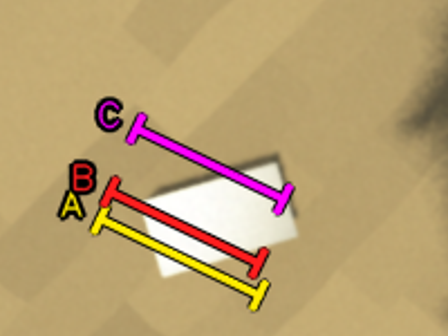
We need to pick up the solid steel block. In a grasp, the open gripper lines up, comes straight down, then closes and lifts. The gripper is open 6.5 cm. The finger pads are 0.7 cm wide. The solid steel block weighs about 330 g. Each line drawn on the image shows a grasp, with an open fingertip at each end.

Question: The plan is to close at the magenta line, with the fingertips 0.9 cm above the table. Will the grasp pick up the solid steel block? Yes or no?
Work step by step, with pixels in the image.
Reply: Open fingertips: (136, 128) and (283, 199)
Way in: a finger hits the solid steel block at (287, 216).
Answer: No
